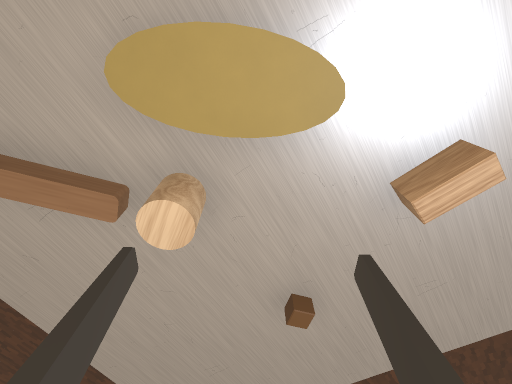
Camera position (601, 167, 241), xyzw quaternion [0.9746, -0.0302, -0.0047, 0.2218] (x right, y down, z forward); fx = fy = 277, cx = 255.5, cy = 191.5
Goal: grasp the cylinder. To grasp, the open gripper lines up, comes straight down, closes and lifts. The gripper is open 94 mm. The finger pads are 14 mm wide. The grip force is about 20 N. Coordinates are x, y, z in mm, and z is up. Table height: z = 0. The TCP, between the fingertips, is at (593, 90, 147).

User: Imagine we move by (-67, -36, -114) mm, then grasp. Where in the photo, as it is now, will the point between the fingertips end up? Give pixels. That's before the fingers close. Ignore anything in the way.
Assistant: (176, 211)

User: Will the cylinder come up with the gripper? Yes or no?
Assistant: Yes
